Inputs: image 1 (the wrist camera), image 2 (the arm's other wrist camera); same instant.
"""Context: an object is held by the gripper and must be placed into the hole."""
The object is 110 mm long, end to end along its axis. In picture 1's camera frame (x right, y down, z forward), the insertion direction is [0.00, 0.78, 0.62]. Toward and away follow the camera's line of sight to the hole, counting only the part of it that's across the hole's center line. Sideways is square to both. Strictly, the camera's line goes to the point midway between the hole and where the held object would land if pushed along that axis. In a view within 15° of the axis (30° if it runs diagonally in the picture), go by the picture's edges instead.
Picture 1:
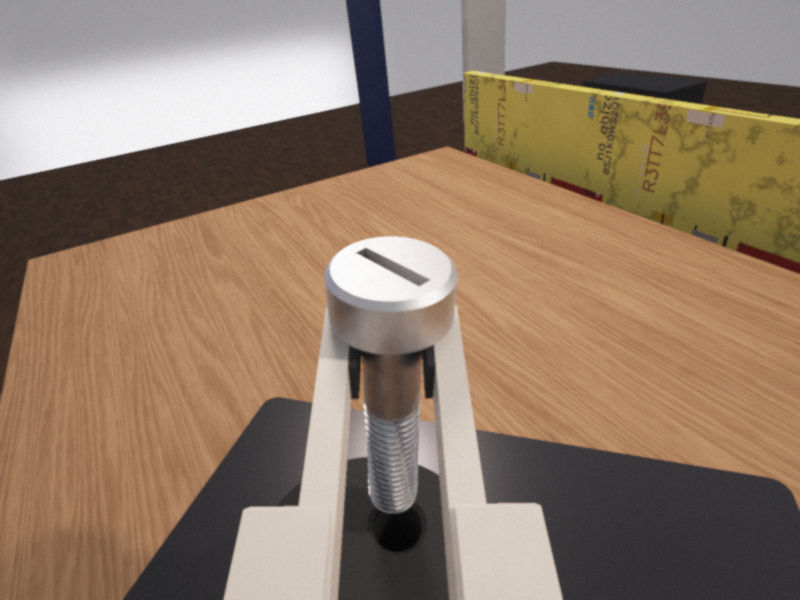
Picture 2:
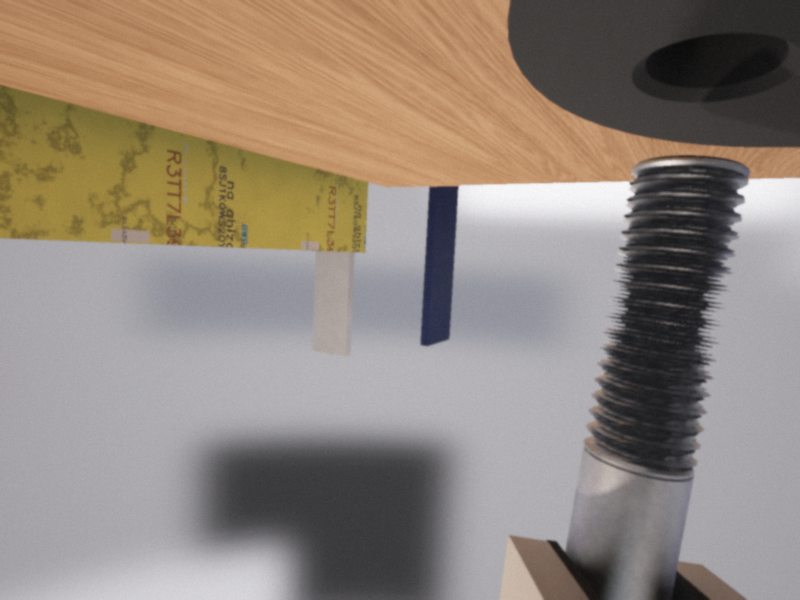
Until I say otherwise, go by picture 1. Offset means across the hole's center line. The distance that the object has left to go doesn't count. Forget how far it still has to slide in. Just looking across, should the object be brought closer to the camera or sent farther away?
closer
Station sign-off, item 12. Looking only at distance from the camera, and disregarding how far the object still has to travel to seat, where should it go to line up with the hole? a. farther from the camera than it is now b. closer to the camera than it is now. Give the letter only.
b
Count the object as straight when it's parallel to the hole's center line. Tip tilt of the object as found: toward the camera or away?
As found, the tip is tilted 3° toward the camera.
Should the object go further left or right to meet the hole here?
right
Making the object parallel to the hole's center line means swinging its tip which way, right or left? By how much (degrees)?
0°
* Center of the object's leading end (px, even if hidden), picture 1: [393, 493]
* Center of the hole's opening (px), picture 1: [397, 524]
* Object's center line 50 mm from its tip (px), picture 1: [392, 410]
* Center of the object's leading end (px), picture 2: [688, 168]
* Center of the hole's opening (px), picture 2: [710, 72]
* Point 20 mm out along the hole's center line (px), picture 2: [693, 185]
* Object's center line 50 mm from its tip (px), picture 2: [641, 429]
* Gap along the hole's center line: 15.3 mm
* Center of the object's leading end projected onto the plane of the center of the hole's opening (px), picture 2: [701, 86]
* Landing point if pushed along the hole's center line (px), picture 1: [393, 512]
